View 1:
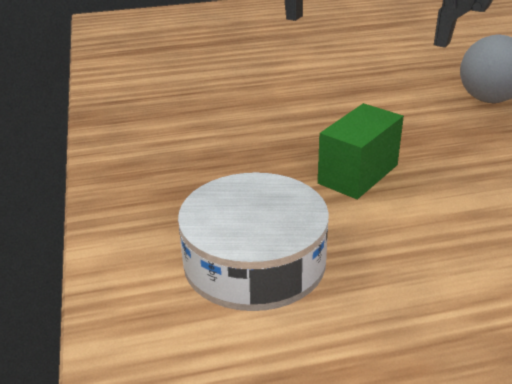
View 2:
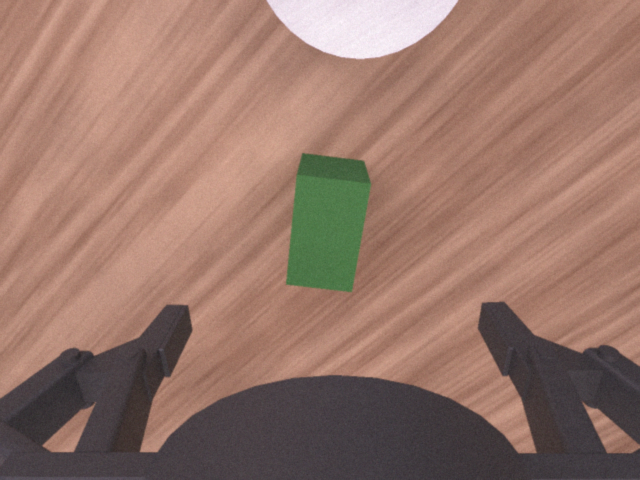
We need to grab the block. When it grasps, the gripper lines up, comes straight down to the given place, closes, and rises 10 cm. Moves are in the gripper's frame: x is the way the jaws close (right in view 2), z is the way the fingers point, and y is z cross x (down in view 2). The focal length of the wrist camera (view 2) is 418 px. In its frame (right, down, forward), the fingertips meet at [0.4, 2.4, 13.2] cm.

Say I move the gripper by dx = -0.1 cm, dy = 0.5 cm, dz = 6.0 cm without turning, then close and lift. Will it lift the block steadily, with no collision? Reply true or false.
false
